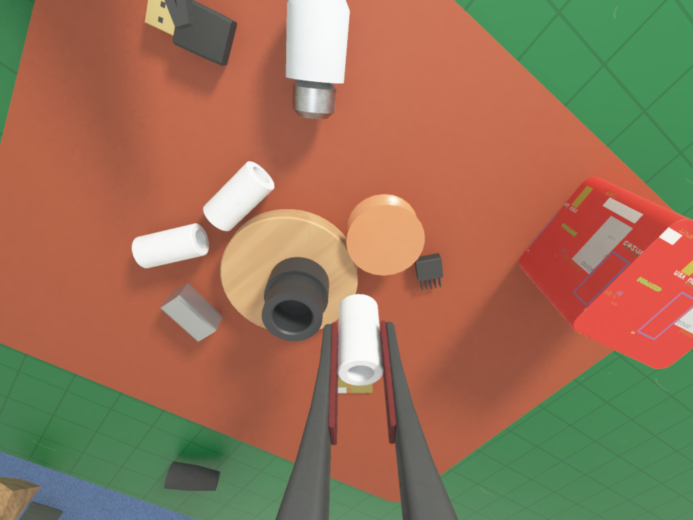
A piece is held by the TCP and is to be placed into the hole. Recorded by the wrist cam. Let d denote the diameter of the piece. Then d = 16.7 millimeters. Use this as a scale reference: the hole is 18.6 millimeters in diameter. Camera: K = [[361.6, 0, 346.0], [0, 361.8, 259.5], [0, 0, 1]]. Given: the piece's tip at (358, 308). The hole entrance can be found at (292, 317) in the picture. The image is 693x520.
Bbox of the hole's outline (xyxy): [272, 301, 312, 333]
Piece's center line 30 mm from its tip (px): (360, 368)
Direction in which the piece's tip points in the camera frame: [0.00, -0.63, 0.78]
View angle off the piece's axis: 47 deg
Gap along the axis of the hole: 0.0076 m
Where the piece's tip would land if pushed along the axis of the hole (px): (357, 298)
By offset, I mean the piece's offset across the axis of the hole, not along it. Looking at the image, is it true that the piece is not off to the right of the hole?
No
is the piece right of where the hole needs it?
yes
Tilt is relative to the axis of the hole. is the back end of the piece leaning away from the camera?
yes
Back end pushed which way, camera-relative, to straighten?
Toward the camera.
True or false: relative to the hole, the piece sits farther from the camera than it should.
False
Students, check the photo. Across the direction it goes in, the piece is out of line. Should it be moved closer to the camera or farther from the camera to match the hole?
Farther
